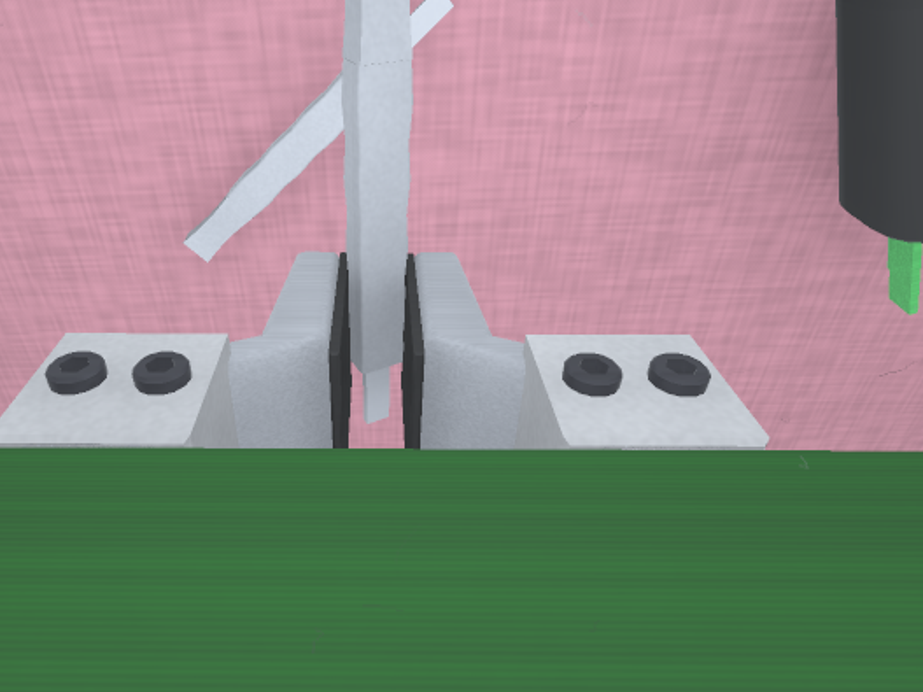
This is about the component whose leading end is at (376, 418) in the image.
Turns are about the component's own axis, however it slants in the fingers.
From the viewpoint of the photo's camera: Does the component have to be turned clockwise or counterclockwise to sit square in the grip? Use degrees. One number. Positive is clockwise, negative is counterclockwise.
+27

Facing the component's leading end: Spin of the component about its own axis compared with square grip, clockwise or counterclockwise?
clockwise

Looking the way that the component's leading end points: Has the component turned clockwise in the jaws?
no

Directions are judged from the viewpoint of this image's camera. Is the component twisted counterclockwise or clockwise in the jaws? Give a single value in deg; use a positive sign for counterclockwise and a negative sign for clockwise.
+27
